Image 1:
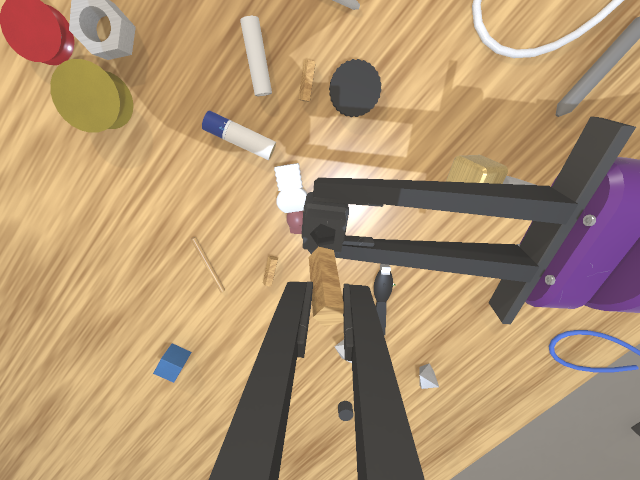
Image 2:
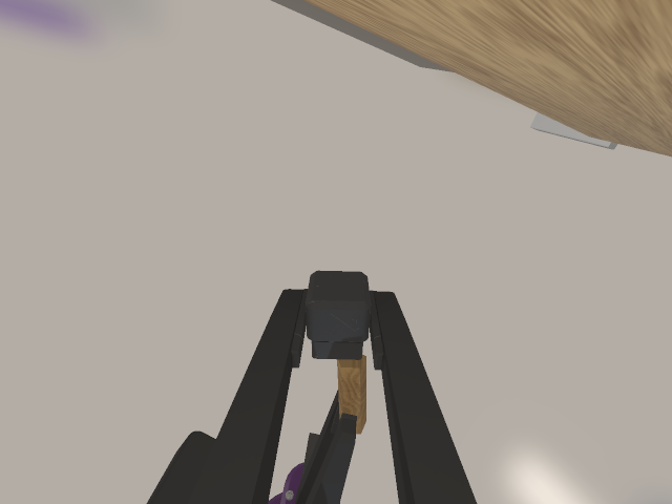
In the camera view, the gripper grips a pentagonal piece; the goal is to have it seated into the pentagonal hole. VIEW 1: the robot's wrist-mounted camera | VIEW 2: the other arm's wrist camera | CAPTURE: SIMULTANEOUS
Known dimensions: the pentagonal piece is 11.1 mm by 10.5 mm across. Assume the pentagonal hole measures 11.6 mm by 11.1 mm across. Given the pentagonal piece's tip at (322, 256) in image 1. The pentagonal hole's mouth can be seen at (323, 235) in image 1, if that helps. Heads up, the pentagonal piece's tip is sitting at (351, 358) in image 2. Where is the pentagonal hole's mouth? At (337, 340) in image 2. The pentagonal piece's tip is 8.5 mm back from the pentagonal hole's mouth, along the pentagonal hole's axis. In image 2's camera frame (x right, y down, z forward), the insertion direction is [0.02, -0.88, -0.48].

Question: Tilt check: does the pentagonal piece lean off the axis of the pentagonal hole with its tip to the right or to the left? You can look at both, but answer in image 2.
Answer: Left

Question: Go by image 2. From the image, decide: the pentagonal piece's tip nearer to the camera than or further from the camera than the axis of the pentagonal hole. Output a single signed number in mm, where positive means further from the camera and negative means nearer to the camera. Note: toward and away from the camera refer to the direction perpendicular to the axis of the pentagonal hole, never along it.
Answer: -0.3

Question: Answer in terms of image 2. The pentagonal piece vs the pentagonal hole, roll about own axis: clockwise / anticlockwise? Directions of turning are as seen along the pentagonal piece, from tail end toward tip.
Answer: Anticlockwise

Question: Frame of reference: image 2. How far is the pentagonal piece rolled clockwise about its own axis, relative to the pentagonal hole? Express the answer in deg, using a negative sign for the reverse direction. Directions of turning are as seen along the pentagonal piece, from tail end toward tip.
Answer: -4

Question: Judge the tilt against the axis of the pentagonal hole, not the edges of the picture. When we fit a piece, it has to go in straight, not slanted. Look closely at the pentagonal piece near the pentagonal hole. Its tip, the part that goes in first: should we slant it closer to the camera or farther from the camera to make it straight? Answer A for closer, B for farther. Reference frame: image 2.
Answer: A

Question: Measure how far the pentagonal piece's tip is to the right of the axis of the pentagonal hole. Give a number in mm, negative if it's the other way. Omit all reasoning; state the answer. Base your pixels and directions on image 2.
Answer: 5.3

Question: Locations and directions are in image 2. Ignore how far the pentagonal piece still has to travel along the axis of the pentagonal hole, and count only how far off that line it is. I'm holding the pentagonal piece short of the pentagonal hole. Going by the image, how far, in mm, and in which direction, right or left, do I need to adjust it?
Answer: 5.3 mm, left
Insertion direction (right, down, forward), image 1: [0.06, -0.54, 0.84]
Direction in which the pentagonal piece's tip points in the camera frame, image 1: [-0.08, -0.60, 0.80]
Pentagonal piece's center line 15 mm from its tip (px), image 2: (352, 390)
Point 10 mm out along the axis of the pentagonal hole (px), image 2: (336, 360)
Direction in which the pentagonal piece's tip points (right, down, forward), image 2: [-0.04, -0.94, -0.35]
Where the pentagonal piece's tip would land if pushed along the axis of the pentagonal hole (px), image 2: (352, 341)
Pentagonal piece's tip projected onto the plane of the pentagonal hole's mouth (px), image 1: (323, 245)

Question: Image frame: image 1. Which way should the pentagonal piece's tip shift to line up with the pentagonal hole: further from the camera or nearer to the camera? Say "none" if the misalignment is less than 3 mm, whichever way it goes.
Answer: Nearer
